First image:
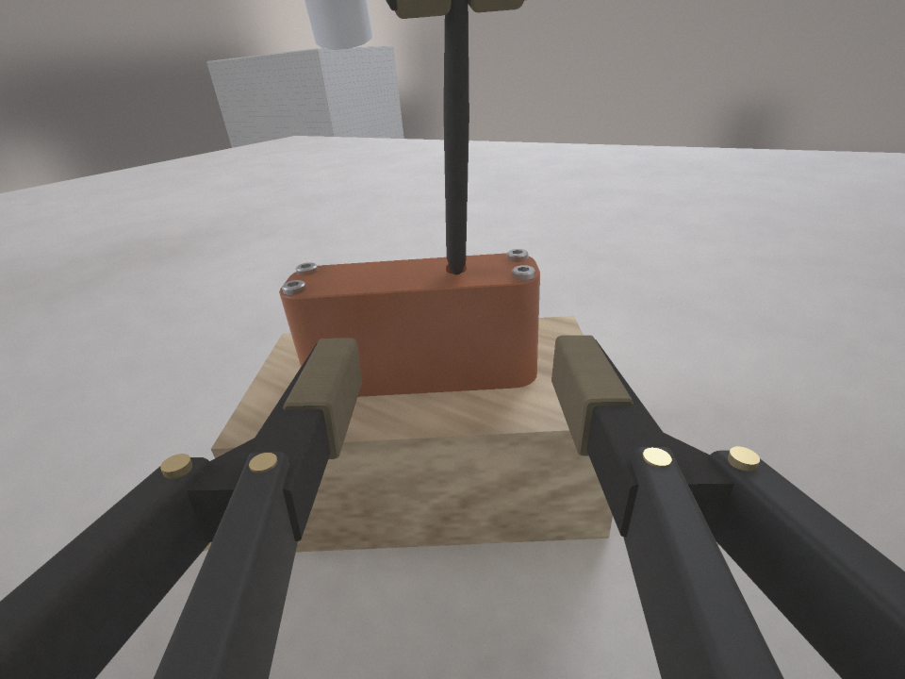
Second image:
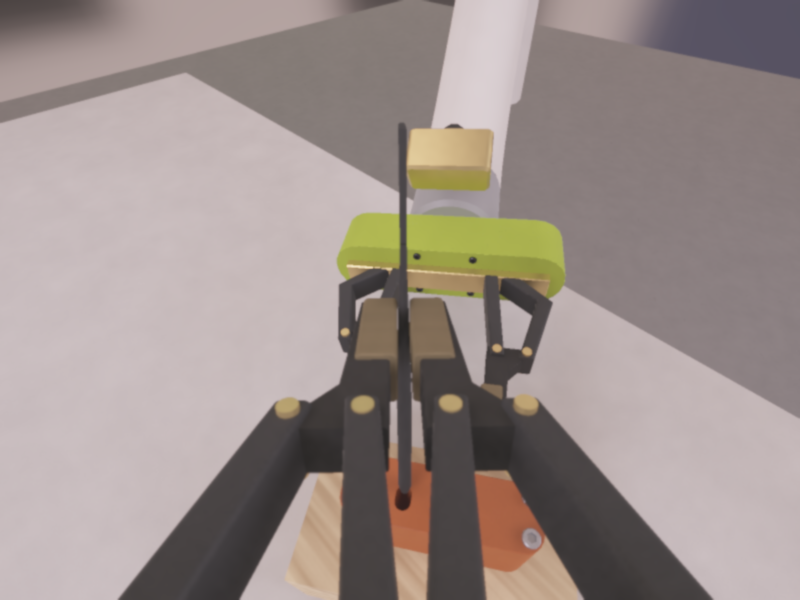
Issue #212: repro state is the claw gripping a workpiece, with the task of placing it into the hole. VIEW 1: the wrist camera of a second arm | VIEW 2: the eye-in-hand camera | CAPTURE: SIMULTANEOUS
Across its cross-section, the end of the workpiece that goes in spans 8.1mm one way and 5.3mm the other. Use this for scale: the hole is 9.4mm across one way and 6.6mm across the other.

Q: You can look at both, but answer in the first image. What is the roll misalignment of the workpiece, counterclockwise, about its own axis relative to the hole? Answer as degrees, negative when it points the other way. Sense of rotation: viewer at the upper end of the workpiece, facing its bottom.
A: 12
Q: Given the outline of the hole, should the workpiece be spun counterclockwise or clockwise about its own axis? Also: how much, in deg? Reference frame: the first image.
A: clockwise, 12 deg
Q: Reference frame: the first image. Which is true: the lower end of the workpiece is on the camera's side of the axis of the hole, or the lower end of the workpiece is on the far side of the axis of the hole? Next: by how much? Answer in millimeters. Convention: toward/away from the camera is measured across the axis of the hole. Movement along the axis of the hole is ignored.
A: camera's side, 3.5 mm
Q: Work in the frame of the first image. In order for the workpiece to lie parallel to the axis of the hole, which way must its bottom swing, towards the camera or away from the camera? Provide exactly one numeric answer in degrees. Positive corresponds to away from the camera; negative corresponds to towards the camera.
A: -20
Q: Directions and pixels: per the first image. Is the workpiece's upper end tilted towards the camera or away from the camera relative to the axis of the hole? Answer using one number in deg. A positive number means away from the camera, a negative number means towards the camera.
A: -20
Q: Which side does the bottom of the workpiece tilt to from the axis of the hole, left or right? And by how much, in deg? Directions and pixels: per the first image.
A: left, 3 deg
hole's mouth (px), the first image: [456, 267]
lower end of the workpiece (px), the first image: [456, 269]
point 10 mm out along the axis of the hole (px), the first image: [454, 237]
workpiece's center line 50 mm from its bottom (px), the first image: [456, 104]
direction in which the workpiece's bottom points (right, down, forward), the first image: [0.00, 0.62, 0.78]
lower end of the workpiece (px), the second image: [404, 488]
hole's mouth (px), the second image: [403, 498]
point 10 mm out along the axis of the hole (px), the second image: [402, 490]
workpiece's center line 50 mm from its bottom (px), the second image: [404, 390]
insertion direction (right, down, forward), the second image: [0.02, 0.67, 0.74]
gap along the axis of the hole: 0.9 mm
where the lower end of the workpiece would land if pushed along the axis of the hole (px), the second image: [404, 489]
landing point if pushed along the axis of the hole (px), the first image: [456, 272]
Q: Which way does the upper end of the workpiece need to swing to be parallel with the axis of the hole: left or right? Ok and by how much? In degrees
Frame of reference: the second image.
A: left, 1 deg
